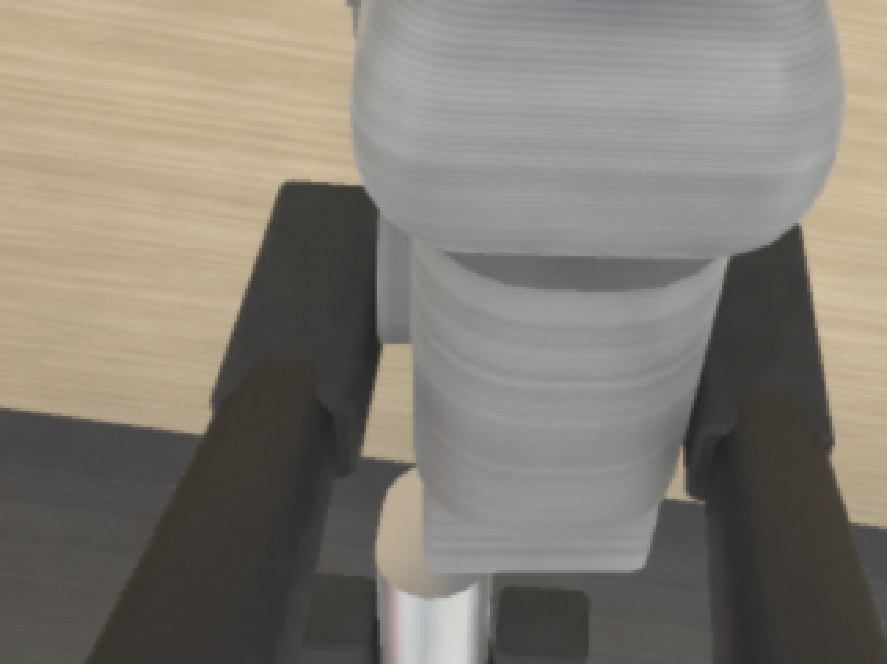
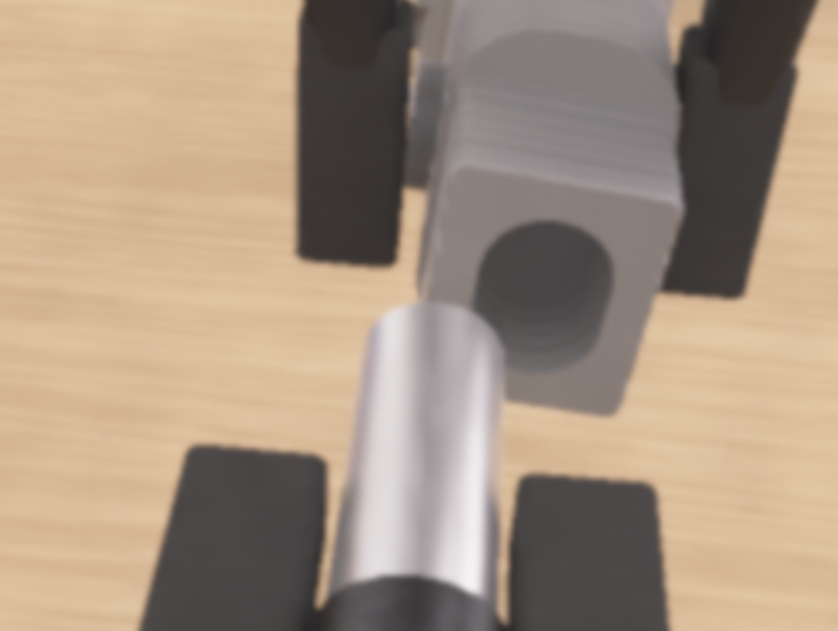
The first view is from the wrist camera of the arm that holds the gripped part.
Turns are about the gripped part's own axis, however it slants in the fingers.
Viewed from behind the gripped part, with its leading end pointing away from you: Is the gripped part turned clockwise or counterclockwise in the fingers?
Counterclockwise
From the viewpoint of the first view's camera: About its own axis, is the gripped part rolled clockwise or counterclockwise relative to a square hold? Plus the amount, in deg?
Counterclockwise, 4.9°
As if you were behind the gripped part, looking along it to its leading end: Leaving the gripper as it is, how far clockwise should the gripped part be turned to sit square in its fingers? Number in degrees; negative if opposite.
4.9
